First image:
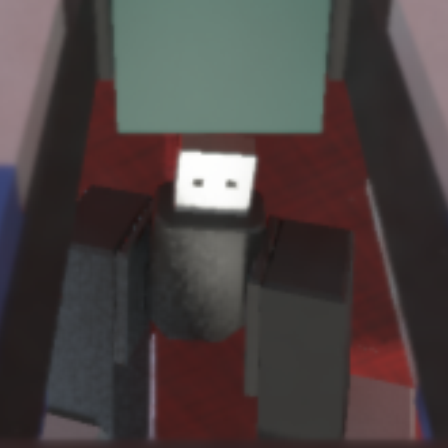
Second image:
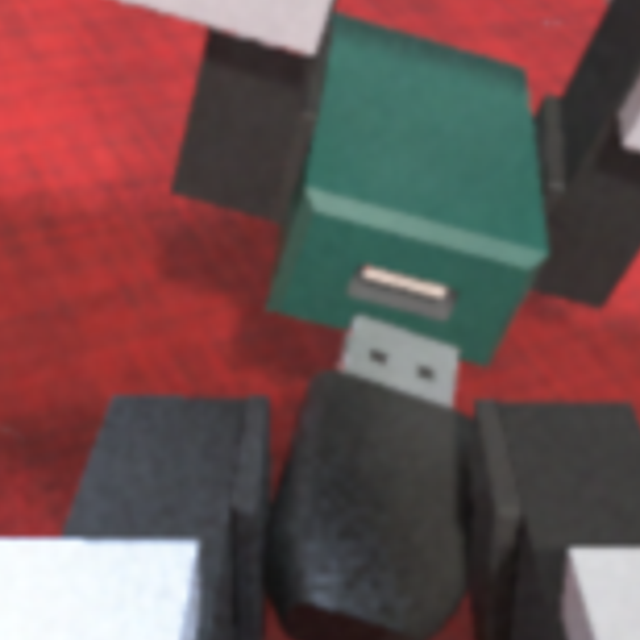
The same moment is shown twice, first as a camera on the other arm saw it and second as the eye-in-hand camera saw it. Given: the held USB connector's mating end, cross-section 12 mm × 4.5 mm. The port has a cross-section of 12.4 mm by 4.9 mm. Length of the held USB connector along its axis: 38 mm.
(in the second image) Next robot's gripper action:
Tilt the held USB connector's back end 5° to the right and 2° away from the viewer, pivoting on its tip. Then guide it straight in.
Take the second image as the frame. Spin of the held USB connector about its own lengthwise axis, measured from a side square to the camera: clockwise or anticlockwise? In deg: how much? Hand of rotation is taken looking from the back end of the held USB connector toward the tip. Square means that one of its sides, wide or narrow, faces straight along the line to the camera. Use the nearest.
12° clockwise
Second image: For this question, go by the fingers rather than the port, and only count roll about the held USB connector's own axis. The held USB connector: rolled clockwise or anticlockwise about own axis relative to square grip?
Clockwise
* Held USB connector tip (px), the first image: (218, 143)
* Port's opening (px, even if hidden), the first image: (218, 96)
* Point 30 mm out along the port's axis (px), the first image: (216, 245)
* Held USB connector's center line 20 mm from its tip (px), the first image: (205, 241)
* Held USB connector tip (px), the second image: (401, 344)
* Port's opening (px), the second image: (402, 292)
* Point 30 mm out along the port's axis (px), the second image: (395, 493)
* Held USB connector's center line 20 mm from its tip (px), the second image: (377, 477)
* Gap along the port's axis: 9.0 mm
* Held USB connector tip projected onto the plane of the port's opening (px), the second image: (403, 292)
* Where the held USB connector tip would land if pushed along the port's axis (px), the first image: (218, 96)
